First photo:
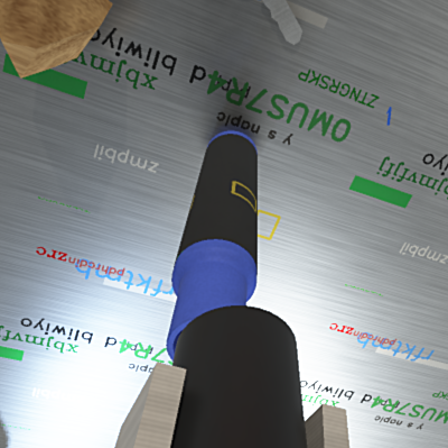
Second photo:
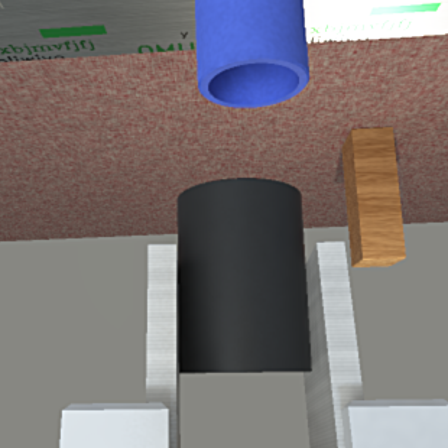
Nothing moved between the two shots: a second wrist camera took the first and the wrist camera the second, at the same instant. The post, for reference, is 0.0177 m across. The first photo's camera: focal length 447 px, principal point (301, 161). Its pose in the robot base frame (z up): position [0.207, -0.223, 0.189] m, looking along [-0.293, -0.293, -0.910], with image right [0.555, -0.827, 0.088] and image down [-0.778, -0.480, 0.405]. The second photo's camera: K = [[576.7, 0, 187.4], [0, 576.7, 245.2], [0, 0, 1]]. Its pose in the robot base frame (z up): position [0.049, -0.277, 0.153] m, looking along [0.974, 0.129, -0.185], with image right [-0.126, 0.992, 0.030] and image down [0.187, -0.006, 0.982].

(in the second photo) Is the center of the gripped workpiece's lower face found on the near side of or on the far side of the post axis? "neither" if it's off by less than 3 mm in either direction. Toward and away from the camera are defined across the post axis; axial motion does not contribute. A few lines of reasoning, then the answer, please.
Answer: The second photo: leading end at (238, 197), post at (253, 85)
The first photo: leading end at (237, 349), post at (205, 347)
Let g be the gap along the axis, d the offset away from the second photo's camera, and s the offset to the right in the second photo
s ≈ -3.4 mm
In the second photo it looks 19.4 mm out along the axis: 0.9 g + 0.44 d + 0.01 s = 19.4
In the first photo it looks 0.0 mm out along the axis: 0.72 g - 0.68 d - 0.11 s = 0.0
Solving: g = 14.1 mm, d = 15.4 mm
Answer: Far side

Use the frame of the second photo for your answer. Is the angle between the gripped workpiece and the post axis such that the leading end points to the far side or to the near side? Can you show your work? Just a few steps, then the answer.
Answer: If it were straight, the gripped workpiece would be seen about 75° from end-on
It's seen about 73° from end-on
Its rear end leans 75 - 73 = 2° to the near side, so its leading end points to the far side
Answer: Far side
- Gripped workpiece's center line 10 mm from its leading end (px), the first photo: (235, 398)
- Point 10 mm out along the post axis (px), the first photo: (200, 385)
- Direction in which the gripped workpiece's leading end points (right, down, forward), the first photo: [-0.09, -0.44, 0.89]
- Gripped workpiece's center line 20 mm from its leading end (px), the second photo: (242, 307)
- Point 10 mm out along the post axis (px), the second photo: (256, 145)
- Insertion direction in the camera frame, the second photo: [-0.03, -0.98, 0.19]
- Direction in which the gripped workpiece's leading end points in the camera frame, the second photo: [-0.01, -0.98, 0.22]
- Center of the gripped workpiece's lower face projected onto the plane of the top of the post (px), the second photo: (235, 124)
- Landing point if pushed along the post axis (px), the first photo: (240, 298)

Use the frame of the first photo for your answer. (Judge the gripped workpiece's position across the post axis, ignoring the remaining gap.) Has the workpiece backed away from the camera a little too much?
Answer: No

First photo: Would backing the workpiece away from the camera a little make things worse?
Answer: No

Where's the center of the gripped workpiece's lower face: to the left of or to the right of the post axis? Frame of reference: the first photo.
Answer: Right
